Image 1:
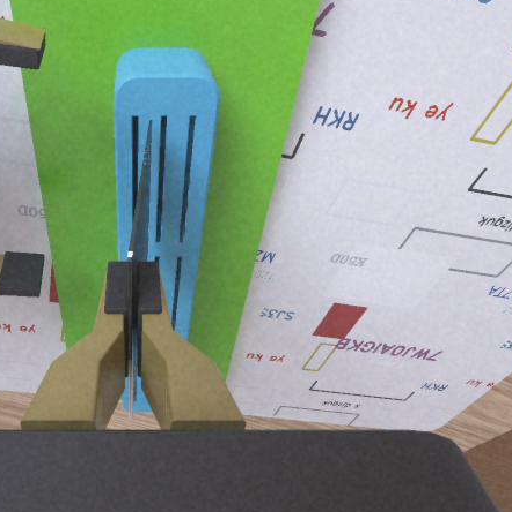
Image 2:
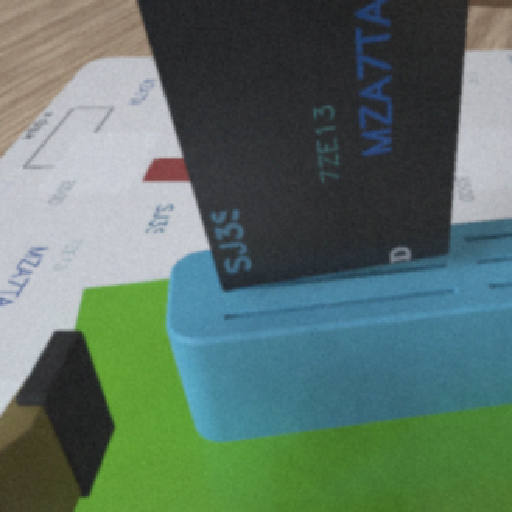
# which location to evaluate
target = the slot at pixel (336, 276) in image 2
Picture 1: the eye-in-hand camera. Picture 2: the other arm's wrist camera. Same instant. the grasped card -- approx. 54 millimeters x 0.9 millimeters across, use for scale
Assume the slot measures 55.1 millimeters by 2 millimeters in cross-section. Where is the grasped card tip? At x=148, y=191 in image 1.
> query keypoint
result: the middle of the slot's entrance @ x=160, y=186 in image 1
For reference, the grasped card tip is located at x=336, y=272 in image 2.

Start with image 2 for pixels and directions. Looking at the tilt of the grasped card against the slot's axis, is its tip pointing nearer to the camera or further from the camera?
further
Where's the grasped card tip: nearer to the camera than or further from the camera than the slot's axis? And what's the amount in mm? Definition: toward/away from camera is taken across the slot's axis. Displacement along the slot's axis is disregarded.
nearer, 5 mm
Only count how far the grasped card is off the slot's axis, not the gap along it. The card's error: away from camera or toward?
Toward the camera.
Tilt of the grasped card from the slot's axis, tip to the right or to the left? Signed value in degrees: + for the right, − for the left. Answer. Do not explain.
+3
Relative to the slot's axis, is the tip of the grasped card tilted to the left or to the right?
right
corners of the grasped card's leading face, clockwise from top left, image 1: x=149, y=123, x=152, y=124, x=148, y=246, x=146, y=246
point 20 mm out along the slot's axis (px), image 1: x=163, y=213
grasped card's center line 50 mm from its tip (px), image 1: x=140, y=264
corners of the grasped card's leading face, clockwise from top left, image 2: x=228, y=288, x=442, y=253, x=443, y=256, x=228, y=291
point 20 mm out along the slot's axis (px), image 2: x=334, y=203
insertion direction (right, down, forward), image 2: [0.03, 0.70, 0.71]
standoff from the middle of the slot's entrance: 5 mm
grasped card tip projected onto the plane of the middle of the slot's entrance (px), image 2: x=336, y=289
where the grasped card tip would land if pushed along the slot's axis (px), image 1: x=148, y=184
